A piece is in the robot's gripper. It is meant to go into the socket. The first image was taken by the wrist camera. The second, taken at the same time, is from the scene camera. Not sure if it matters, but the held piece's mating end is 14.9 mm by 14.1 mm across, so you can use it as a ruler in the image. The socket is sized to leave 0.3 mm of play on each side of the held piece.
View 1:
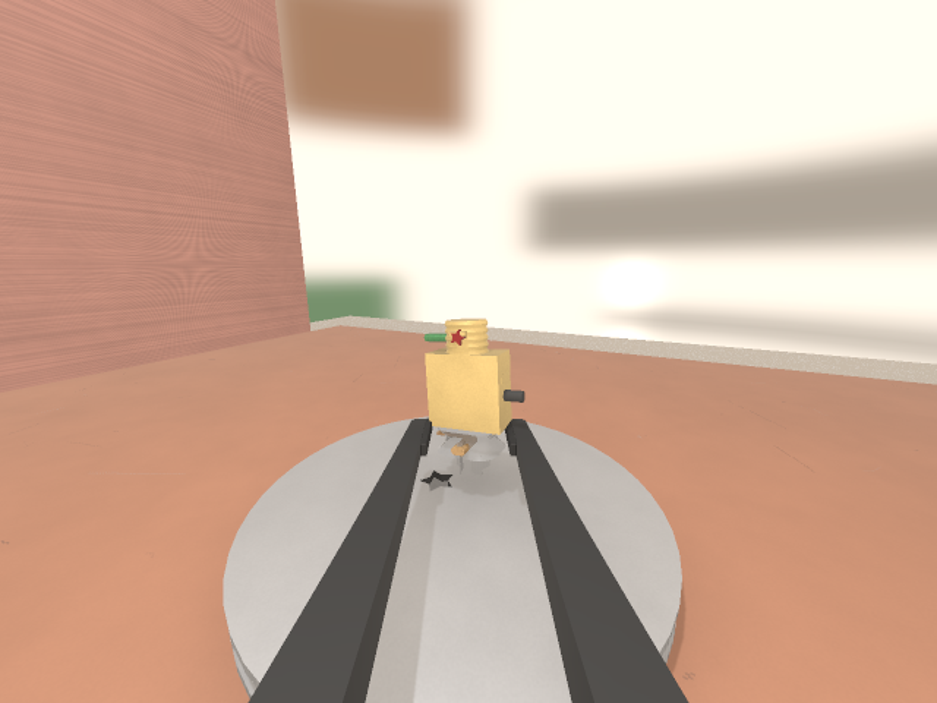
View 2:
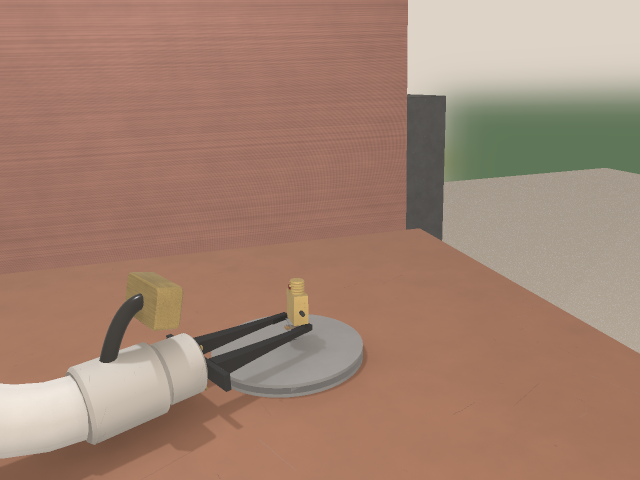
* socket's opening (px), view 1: (437, 480)
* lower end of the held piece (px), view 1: (472, 468)
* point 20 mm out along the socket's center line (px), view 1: (436, 439)
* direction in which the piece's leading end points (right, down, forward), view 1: [0.05, 0.99, 0.16]
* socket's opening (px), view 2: (289, 339)
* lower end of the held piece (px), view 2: (297, 338)
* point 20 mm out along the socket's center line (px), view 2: (288, 322)
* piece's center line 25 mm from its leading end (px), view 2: (297, 316)
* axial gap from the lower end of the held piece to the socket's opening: 6.7 mm
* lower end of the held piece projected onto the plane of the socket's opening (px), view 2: (298, 344)
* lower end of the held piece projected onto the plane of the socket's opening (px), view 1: (472, 481)
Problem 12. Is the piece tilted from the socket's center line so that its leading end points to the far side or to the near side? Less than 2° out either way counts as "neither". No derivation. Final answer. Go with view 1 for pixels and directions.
near side
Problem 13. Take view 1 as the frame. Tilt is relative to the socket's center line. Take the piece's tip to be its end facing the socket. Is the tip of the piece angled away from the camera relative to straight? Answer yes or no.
no
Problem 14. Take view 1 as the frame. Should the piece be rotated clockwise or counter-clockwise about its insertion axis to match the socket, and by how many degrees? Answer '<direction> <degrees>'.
counter-clockwise 24
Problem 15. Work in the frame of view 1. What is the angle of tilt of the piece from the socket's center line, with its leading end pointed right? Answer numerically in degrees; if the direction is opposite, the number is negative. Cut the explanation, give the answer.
+2
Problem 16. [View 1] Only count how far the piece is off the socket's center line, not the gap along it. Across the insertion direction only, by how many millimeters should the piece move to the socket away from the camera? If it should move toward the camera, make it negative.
+1.7 mm
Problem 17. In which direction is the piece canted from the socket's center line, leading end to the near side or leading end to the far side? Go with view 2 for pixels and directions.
near side
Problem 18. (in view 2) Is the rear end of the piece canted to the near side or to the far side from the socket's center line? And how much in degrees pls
5° to the far side
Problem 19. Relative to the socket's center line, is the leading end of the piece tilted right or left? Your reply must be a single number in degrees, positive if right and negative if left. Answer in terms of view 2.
-2
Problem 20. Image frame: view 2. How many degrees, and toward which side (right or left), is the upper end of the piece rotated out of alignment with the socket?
2° to the right
